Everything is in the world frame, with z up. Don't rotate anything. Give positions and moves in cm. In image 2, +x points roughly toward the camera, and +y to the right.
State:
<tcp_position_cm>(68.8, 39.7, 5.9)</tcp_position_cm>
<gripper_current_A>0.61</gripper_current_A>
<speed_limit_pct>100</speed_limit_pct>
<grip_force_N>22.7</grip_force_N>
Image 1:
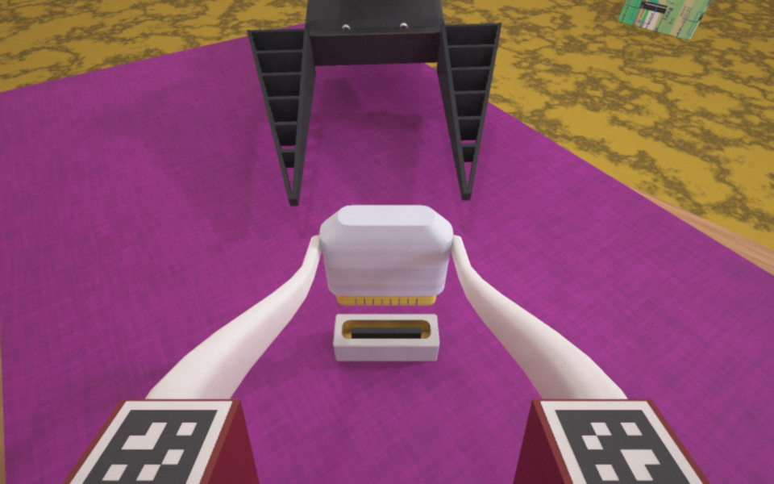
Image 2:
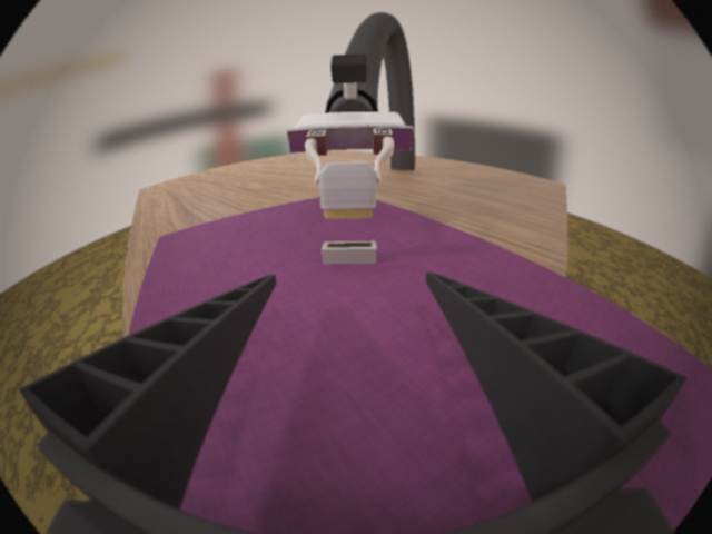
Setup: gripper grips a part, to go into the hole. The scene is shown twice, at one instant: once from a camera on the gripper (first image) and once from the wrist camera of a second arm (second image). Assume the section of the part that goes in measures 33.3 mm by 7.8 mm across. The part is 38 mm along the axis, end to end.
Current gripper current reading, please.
0.61 A

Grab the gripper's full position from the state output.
(68.8, 39.7, 5.9)
